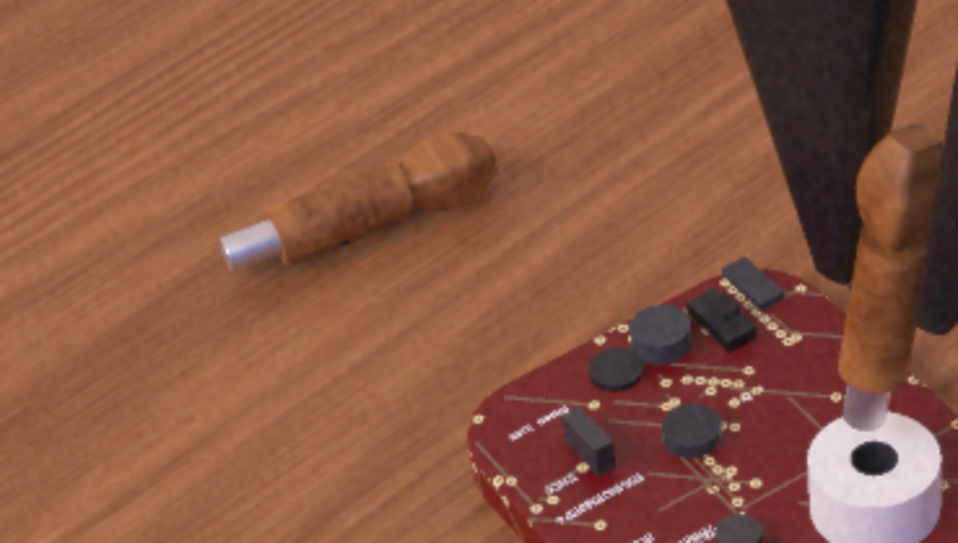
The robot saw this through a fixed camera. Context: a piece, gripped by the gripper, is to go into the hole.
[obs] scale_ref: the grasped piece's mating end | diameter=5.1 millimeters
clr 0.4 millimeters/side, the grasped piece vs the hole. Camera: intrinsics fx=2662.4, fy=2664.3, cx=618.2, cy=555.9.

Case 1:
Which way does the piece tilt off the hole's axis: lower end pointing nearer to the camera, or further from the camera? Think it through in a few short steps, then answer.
If it were straight, the piece would be seen about 45° from end-on
It's seen about 48° from end-on
Its top leans 48 - 45 = 3° further from the camera, so its lower end points nearer to the camera
So: nearer

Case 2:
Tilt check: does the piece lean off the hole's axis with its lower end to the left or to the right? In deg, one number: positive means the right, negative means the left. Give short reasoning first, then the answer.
Lower end at x=863, y=417
30 mm back along its center line: x=901, y=212
If it were straight, that would be at x=859, y=221
The difference has a component of 42.1 px to the right
At about 9.32 px/mm, that's 42.1 / 9.32 = 4.5 mm
Its top leans asin(4.5 / 30) = 9° that way, so its lower end points to the left
So: -9
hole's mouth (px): x=874, y=458
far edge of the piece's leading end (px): x=863, y=402
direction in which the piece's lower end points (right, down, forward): [-0.07, 0.70, 0.71]
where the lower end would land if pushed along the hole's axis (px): x=865, y=465
